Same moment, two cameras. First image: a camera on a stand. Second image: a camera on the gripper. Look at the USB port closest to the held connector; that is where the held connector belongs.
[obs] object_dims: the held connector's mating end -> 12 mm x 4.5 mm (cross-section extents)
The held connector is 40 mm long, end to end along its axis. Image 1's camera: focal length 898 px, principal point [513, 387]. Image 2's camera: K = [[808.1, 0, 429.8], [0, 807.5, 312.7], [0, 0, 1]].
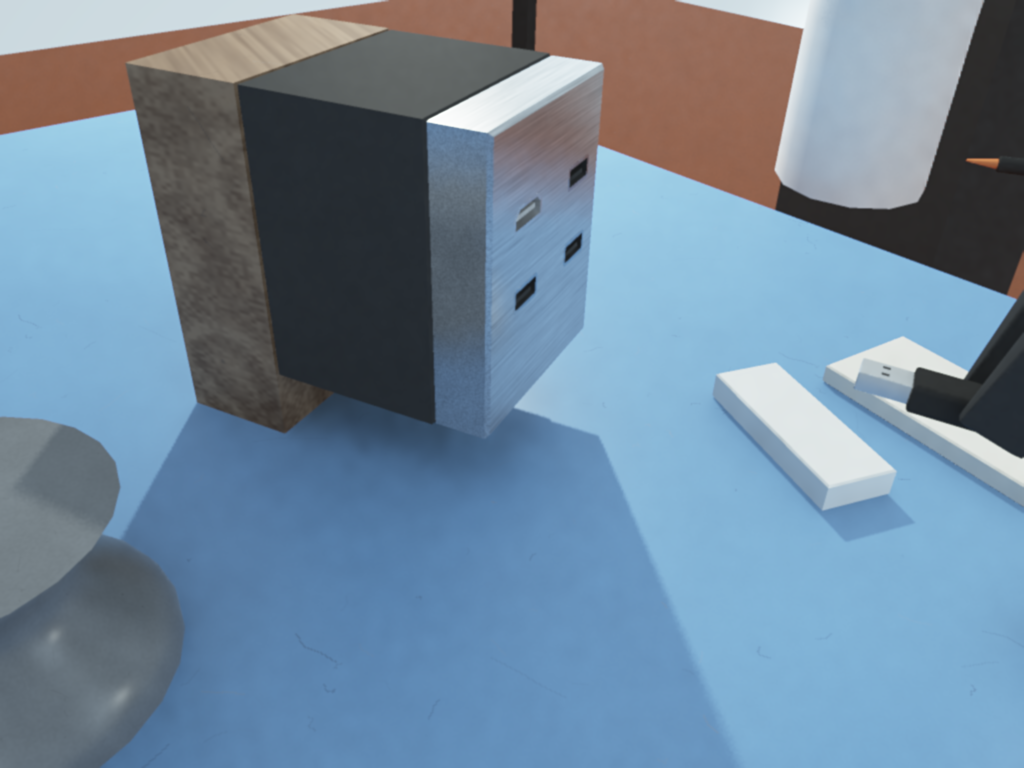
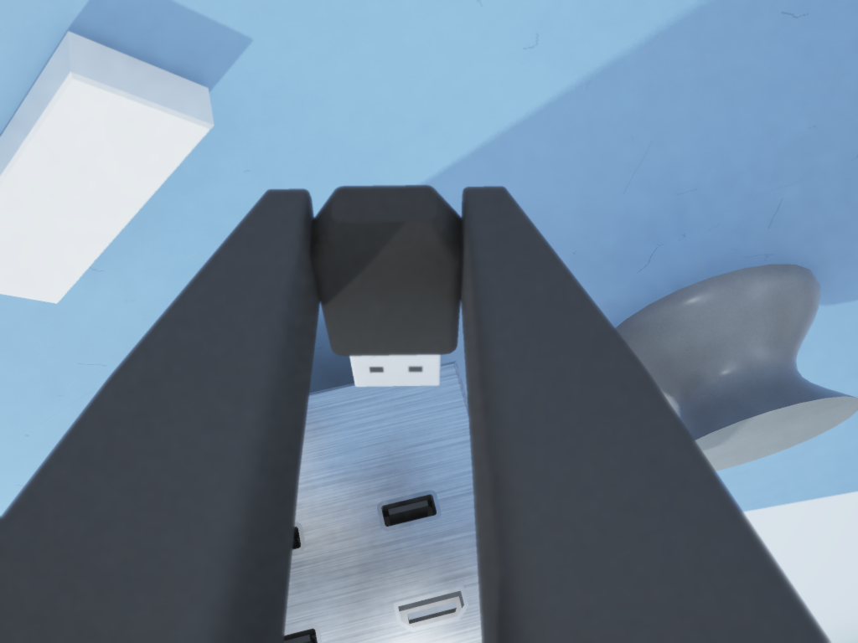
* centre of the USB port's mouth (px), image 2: [409, 510]
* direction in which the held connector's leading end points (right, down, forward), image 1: [-0.89, -0.30, 0.33]
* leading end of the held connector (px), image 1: [858, 372]
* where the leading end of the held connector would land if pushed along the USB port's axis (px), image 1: [527, 289]
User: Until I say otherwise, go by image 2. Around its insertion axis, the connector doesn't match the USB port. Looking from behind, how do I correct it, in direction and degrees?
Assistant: Counter-clockwise by 13°
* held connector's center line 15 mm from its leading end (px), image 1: [924, 392]
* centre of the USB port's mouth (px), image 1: [525, 293]
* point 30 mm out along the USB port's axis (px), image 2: [407, 475]
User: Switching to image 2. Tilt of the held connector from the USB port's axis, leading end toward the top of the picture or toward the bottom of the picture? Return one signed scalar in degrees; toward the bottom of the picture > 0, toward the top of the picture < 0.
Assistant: 2
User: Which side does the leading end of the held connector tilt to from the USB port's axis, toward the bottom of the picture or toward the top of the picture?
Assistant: down
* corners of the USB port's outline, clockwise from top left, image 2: [380, 506], [432, 493], [437, 514], [385, 527]
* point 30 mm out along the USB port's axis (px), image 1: [629, 320]
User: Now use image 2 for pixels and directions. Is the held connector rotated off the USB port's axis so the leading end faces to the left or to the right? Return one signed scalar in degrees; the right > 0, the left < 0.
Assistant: 1
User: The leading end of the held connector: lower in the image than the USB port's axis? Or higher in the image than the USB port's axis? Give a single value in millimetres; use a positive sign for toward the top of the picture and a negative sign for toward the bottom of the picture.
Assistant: -1.1
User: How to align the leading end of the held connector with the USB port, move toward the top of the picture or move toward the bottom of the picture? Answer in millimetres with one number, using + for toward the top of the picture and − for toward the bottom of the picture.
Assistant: 1.1
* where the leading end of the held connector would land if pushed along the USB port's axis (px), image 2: [405, 514]
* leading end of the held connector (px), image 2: [397, 372]
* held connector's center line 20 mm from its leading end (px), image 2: [391, 301]
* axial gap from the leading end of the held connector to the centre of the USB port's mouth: 86.9 mm
